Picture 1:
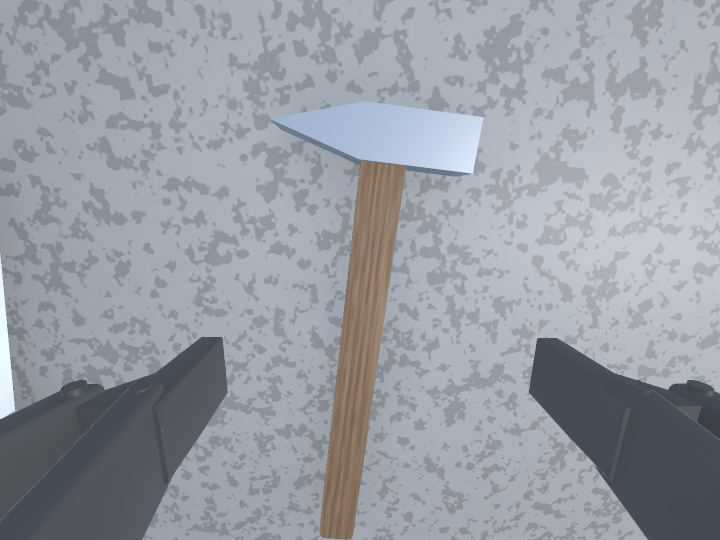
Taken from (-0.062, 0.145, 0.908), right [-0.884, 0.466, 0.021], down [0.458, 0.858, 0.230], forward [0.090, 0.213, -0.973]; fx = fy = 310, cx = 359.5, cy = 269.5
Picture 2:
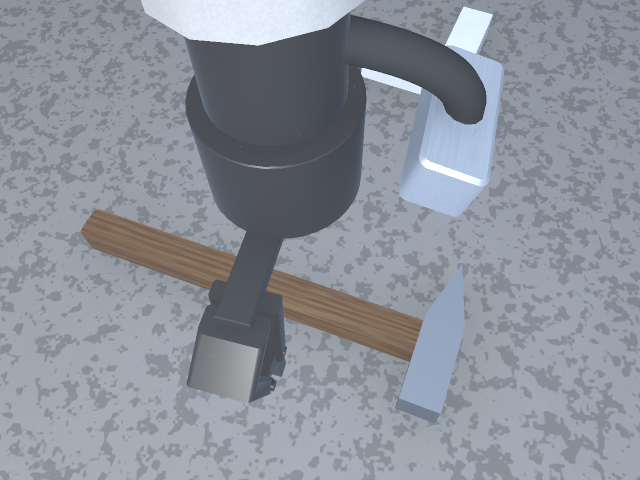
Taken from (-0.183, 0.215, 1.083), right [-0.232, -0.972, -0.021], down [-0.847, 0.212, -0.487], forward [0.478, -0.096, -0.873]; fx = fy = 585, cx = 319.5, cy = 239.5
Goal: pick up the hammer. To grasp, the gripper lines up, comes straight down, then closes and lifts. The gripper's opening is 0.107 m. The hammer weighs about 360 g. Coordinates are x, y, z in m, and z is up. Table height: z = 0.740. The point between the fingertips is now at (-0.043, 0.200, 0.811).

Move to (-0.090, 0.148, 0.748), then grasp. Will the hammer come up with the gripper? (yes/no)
yes

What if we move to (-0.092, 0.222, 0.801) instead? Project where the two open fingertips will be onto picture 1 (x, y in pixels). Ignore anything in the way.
(377, 341) and (654, 342)

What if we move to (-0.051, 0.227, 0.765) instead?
(304, 352) and (513, 352)
